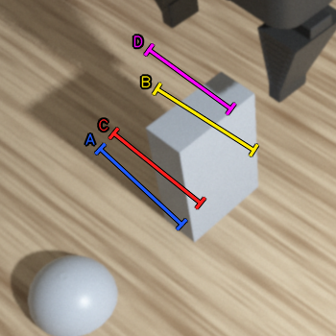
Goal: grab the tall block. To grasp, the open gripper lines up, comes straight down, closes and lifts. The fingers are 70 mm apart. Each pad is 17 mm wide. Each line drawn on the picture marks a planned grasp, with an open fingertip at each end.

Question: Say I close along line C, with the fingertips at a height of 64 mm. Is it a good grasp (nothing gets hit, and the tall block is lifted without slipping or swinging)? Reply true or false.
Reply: true
